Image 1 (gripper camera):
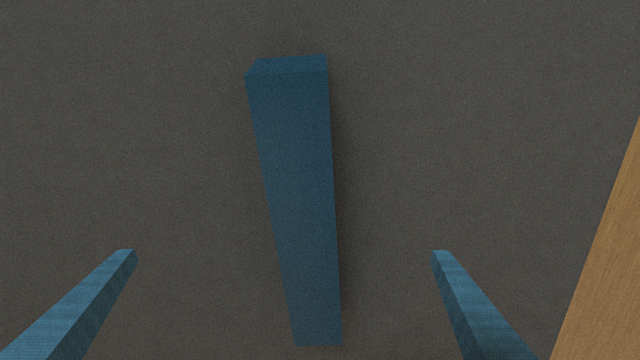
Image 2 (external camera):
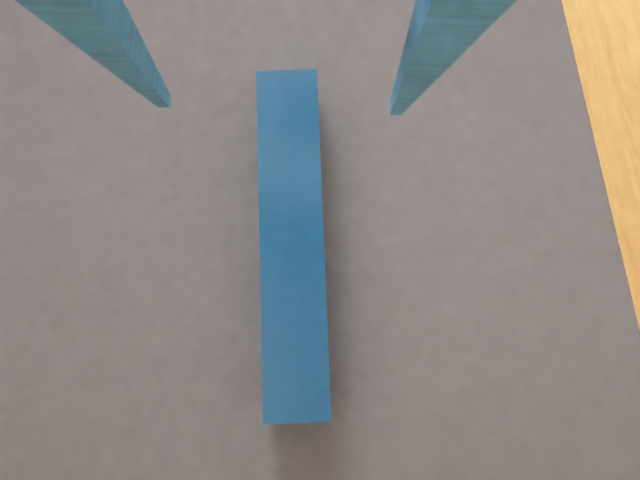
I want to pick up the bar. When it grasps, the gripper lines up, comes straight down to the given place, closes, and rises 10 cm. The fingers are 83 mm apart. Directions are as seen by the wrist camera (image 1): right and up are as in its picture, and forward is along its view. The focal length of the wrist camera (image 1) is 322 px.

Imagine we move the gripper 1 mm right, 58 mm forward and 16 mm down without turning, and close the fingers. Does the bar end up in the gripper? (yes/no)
no
